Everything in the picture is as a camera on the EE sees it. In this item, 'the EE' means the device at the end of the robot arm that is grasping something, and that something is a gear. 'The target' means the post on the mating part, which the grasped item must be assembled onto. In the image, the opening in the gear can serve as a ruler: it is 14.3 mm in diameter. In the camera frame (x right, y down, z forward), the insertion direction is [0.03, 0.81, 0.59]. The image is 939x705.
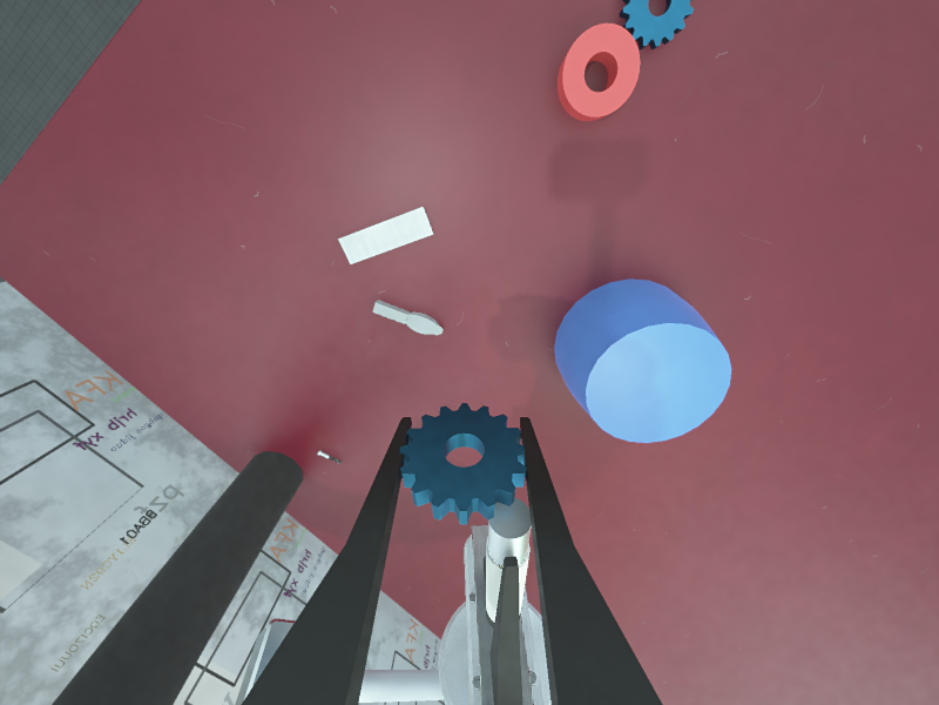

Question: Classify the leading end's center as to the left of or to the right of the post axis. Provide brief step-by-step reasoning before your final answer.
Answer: Leading end at [464, 463], post at [509, 516]
Gap along the axis ≈ 0.8 mm
Pushed straight on, it lands at [464, 464]
Its miss has a component of 45.3 px to the left
Scale that way ≈ 2.93 px/mm
Offset = 45.3 / 2.93 = 15.5 mm
Answer: Left
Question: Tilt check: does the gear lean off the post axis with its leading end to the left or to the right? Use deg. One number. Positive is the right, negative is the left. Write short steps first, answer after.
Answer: Leading end at [464, 463]
10 mm back along its center line: [463, 445]
If it were straight, that would be at [463, 445]
The difference has a component of 0.7 px to the right
At about 2.88 px/mm, that's 0.7 / 2.88 = 0.2 mm
Its tail end leans asin(0.2 / 10) = 1° that way, so its leading end points to the left
Answer: -1
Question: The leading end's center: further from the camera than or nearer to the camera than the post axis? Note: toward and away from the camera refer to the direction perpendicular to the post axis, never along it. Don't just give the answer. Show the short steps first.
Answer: Leading end at [464, 463], post at [509, 516]
Gap along the axis ≈ 0.8 mm
Pushed straight on, it lands at [464, 464]
Its miss has a component of 51.4 px further from the camera
Scale that way ≈ 2.65 px/mm
Offset = 51.4 / 2.65 = 19.4 mm
Answer: Further
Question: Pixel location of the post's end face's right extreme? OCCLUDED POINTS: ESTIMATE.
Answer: [531, 517]
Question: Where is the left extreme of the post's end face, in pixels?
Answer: [488, 516]
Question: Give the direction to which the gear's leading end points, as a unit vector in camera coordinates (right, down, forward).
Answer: [0.00, 0.80, 0.60]
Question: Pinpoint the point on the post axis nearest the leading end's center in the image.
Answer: [510, 515]
